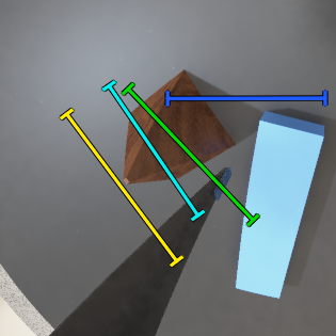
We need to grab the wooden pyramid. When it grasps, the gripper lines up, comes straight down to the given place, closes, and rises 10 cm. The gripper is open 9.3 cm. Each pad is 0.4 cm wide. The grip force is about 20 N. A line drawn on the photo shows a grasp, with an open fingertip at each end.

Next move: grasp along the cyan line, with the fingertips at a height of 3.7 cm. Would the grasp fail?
No.
